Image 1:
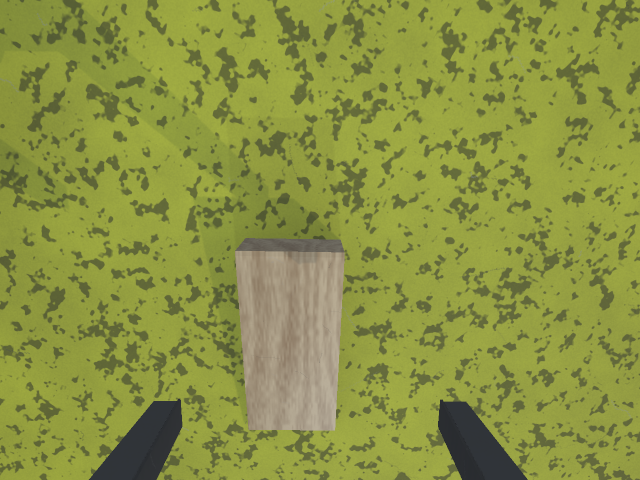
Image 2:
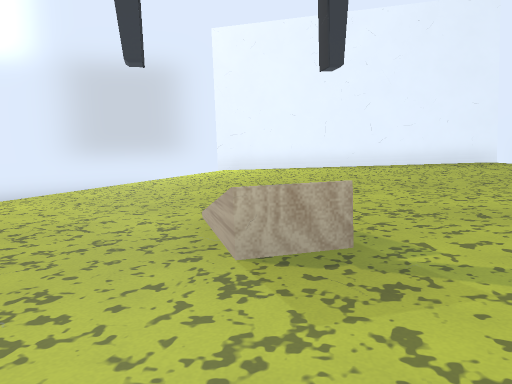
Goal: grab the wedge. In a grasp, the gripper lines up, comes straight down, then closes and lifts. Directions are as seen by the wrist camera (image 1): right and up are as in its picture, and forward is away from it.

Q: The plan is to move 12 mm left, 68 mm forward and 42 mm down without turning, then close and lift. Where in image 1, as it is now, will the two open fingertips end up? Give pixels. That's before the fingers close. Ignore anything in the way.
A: [208, 438] and [367, 438]

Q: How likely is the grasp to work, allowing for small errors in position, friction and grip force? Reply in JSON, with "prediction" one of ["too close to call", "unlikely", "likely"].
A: {"prediction": "unlikely"}
